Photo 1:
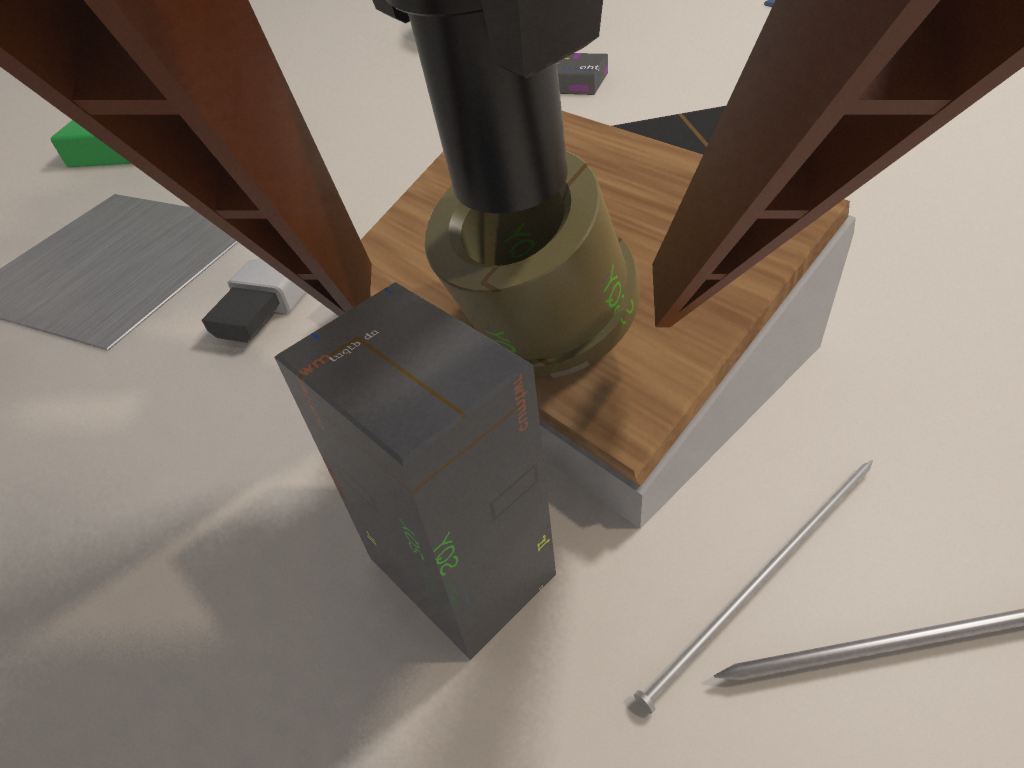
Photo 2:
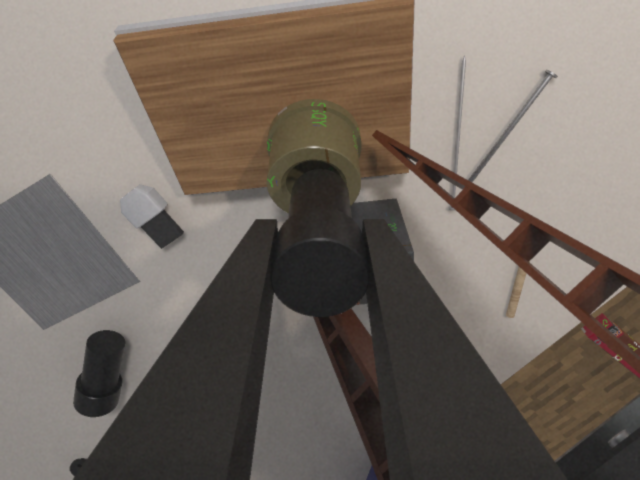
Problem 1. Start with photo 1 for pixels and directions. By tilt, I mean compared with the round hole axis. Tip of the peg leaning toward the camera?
Yes
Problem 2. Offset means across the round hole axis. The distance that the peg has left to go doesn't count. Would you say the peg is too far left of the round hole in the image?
No
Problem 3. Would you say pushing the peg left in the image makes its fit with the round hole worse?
No
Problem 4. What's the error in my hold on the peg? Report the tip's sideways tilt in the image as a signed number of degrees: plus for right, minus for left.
-14°
